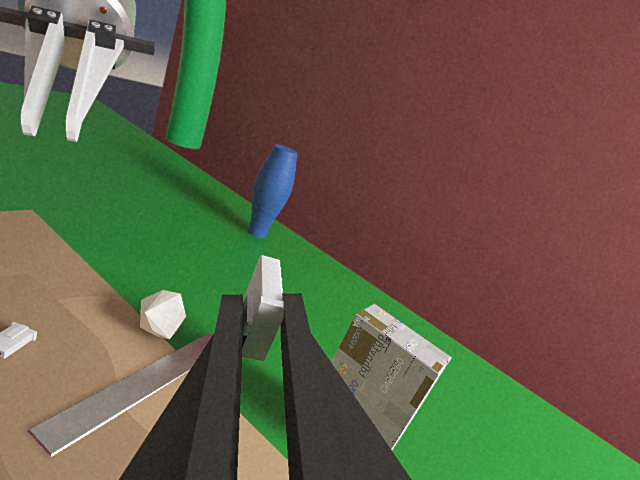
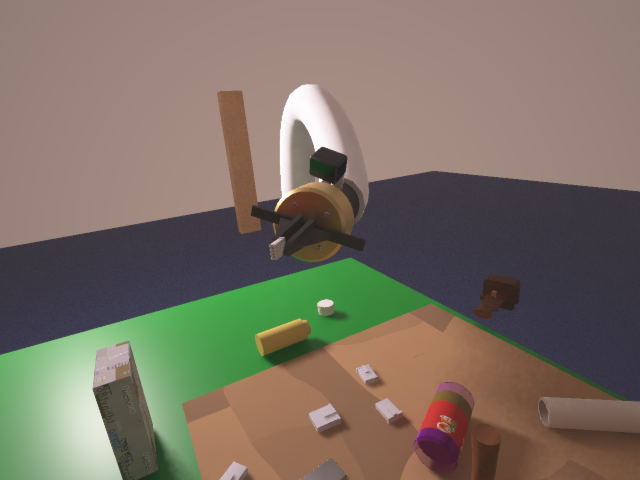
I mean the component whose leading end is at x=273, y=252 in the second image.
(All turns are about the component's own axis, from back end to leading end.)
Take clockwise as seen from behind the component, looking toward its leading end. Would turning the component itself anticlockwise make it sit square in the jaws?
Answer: Yes
